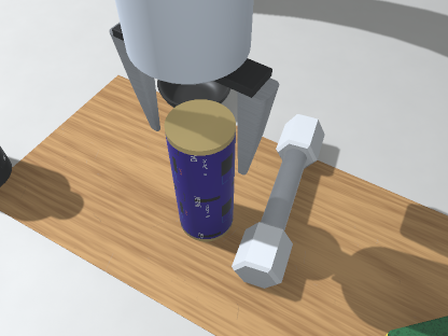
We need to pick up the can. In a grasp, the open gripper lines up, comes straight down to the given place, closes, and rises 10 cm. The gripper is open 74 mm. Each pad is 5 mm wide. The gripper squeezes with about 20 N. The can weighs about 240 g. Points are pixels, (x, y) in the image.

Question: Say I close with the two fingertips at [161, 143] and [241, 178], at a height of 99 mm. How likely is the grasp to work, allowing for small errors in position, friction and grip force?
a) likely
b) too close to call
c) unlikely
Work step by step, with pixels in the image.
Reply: Way in: clear.
The fingers overlap it by 35 mm from their tips.
Width at the pads: 52 mm
Once gripped, the pads press on it about 10° from head-on.
Weight: about 240 g
Center of mass: [204, 178], 6 mm horizontally from the middle of where it's gripped
The pads can hold that.
Answer: a
